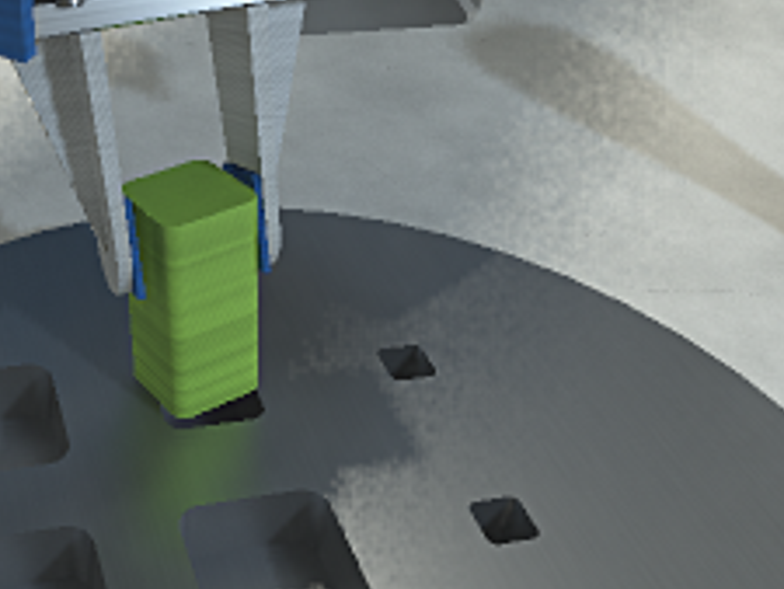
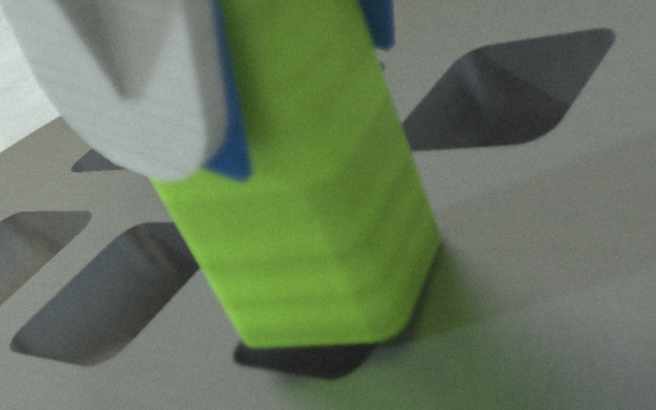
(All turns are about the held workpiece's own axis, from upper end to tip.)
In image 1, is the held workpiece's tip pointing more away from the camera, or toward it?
Away
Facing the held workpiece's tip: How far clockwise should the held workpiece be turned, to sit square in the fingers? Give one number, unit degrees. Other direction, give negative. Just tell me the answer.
-14
